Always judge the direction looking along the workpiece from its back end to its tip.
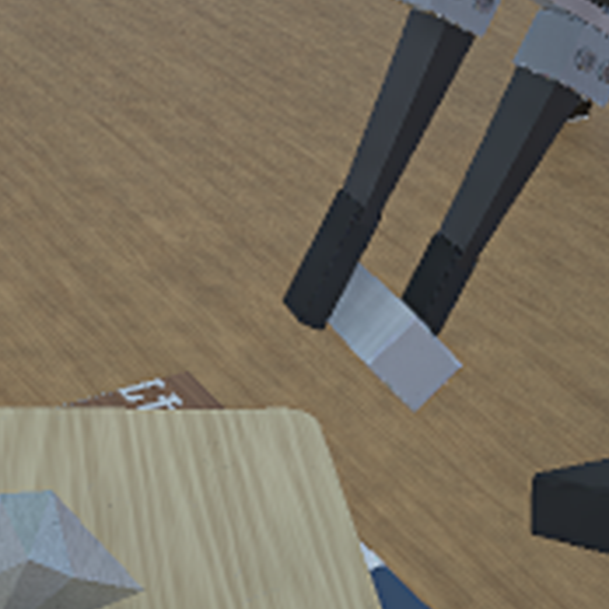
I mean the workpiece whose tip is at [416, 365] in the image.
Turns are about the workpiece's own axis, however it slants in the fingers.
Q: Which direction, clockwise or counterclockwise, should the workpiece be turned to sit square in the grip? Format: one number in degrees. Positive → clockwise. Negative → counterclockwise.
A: 21
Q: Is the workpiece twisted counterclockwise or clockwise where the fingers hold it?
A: Counterclockwise
